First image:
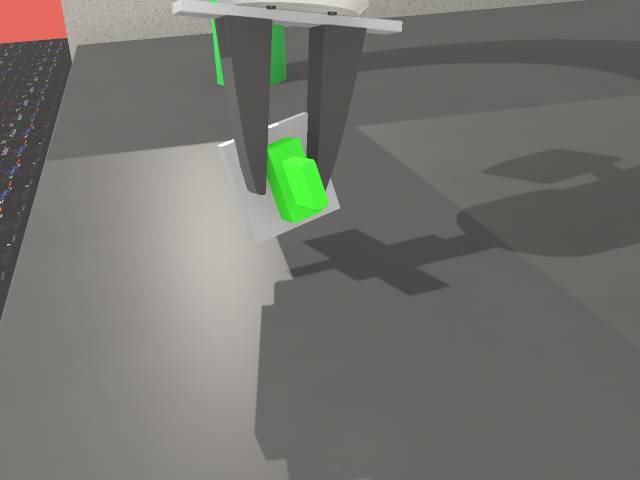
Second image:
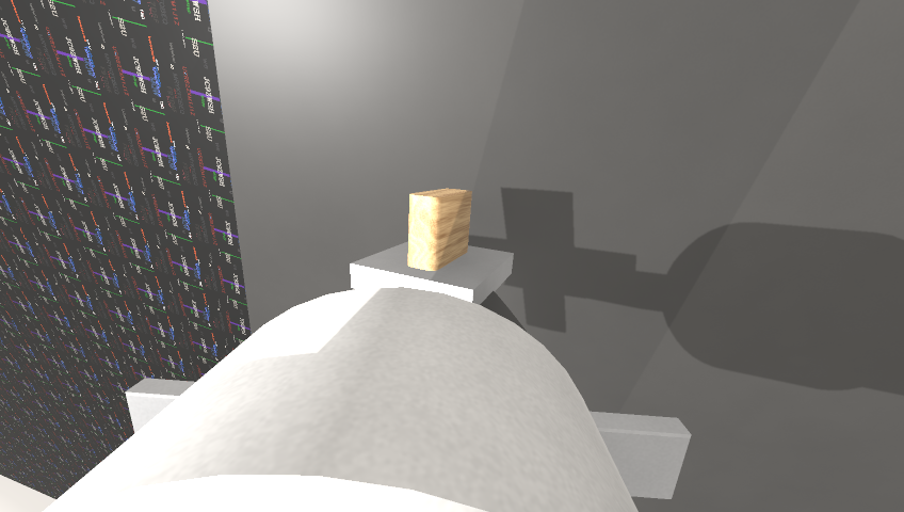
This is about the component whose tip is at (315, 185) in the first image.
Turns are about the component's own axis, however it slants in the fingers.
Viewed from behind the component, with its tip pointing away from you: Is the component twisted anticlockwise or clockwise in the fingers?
clockwise
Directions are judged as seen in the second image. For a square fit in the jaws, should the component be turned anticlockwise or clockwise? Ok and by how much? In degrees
anticlockwise, 22°
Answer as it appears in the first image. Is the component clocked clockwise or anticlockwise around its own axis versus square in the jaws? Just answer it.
anticlockwise
